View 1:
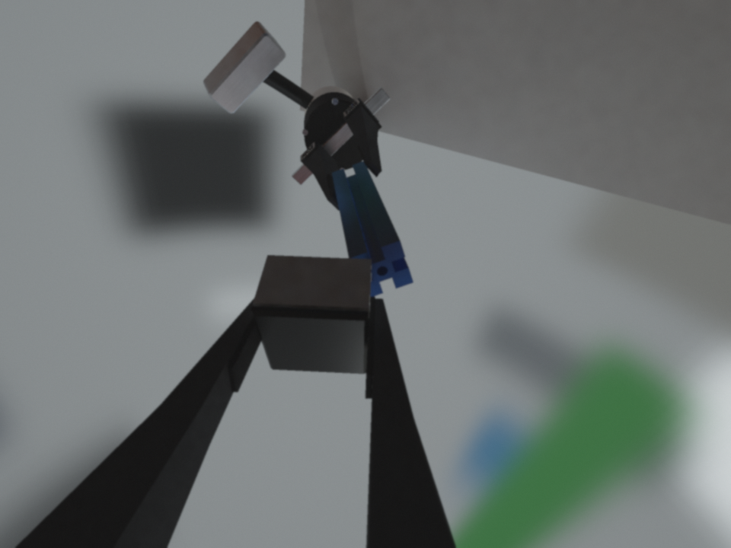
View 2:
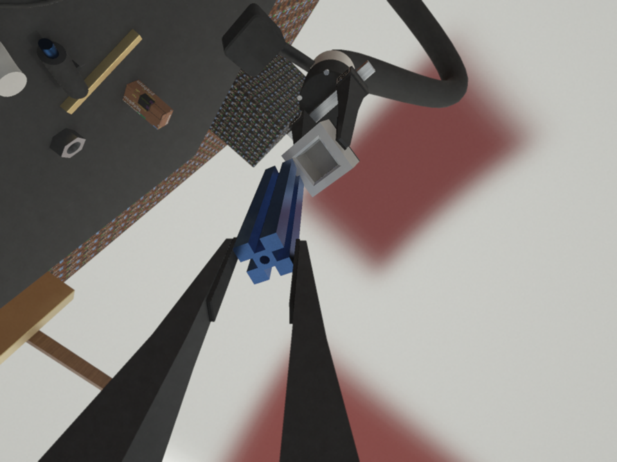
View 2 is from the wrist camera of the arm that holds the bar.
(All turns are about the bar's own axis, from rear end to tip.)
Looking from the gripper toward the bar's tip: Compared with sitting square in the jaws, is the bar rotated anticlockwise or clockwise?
Anticlockwise
